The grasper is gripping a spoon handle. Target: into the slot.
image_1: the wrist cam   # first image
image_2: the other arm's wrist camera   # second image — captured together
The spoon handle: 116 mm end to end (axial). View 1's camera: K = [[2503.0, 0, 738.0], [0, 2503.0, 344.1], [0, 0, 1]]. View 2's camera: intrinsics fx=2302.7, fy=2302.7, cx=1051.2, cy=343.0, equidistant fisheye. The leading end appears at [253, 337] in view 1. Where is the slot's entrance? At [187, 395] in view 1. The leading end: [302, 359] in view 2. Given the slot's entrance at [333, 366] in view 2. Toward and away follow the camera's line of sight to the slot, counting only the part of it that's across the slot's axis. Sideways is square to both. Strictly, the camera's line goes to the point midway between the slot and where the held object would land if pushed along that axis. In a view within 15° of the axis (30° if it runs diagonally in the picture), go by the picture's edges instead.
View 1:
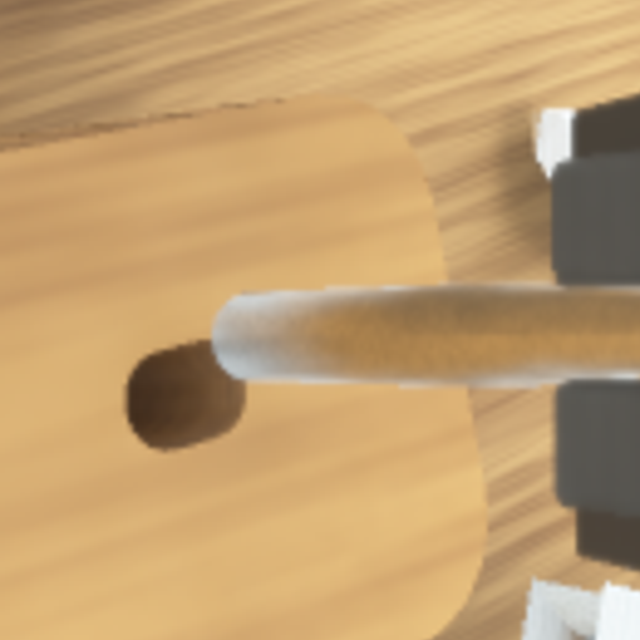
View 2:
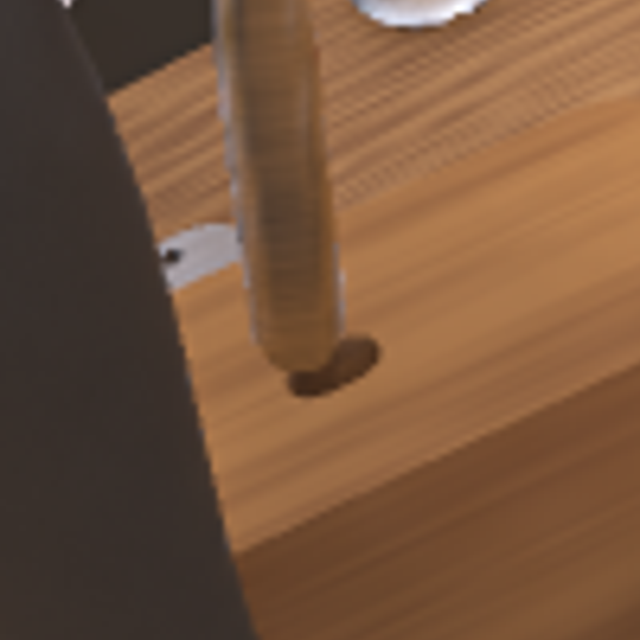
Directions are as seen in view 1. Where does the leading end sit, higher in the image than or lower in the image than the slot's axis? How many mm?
Higher, 4.4 mm
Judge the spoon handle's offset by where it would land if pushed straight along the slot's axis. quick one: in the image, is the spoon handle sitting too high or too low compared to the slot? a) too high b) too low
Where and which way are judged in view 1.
a
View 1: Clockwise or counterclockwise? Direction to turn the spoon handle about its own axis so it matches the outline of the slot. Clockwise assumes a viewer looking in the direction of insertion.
Counterclockwise
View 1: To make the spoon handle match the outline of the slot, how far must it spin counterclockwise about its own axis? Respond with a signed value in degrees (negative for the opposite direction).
12
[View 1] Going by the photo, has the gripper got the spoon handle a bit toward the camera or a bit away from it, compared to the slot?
A bit away from the camera, 2.1 mm.
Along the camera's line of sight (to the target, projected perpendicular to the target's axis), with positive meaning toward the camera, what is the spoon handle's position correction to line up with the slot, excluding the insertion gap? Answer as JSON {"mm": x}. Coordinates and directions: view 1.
{"mm": 2.1}
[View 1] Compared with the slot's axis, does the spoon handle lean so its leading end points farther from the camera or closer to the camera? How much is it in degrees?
Farther, 12°
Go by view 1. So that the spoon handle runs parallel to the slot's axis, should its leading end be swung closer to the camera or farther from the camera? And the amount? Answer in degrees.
Closer, 12°
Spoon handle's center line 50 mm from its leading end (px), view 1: [604, 333]
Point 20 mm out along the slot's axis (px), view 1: [350, 394]
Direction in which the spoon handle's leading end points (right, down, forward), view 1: [-0.58, 0.00, 0.81]
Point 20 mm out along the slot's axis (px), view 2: [277, 227]
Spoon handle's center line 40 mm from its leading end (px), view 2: [265, 37]
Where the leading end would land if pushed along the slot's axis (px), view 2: [318, 397]
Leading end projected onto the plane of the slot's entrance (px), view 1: [208, 338]
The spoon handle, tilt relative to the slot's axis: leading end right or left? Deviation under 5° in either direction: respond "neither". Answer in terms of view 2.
Left
